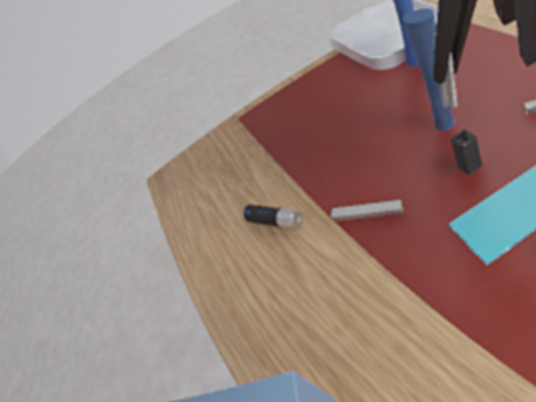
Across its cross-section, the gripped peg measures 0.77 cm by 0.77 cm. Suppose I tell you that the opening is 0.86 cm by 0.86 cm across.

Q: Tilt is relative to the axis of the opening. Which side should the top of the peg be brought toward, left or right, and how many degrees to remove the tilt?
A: Left, 5°

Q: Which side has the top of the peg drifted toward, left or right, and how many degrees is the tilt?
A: Right, 5°

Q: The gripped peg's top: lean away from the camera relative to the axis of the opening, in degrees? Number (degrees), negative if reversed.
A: 3

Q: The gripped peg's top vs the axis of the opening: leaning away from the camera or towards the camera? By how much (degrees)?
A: 3° away

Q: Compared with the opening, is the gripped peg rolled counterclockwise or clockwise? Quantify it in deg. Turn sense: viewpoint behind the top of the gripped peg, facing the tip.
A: Can't tell exactly from this view: probably between 32° clockwise and 22° counterclockwise. A closer look or another angle would help.
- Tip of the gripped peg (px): (451,105)
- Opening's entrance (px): (463,137)
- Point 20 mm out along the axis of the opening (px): (458,114)
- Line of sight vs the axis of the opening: 50°
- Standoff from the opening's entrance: 29.3 mm
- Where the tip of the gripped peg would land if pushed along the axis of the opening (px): (459,139)
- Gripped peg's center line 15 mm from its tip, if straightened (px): (447,87)
